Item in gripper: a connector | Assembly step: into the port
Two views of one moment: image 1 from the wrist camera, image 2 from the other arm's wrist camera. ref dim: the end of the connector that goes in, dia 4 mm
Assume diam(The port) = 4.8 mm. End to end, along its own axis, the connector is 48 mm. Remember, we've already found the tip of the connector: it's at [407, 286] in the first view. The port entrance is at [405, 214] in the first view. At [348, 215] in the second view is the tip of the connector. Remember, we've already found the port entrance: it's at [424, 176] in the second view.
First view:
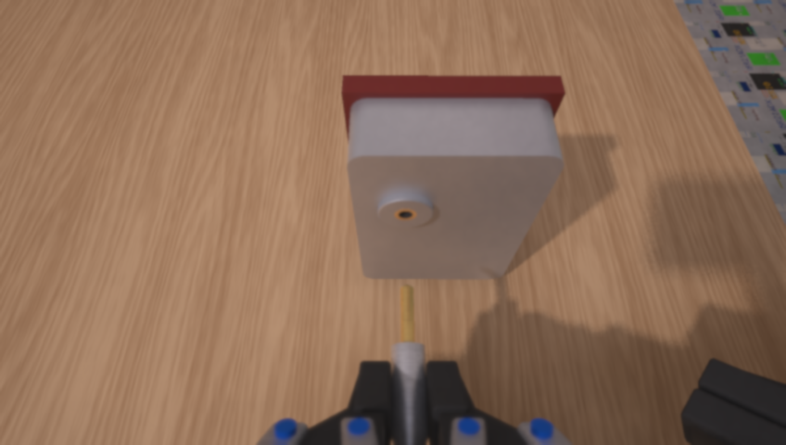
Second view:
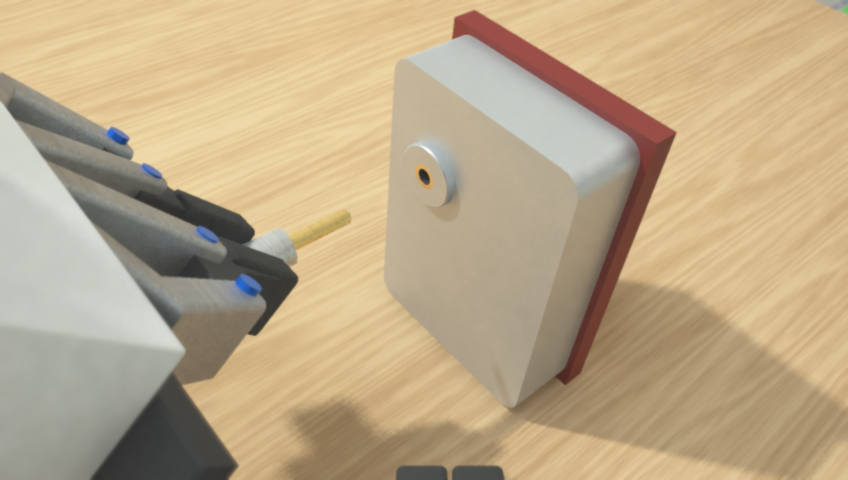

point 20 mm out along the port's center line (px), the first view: [406, 270]
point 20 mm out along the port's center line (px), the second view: [364, 206]
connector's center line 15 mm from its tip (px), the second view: [297, 240]
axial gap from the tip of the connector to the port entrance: 2.51 cm
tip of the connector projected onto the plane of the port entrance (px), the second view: [424, 177]
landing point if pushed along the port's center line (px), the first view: [406, 214]
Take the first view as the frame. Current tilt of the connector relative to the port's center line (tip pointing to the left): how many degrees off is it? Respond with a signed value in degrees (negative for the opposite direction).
0
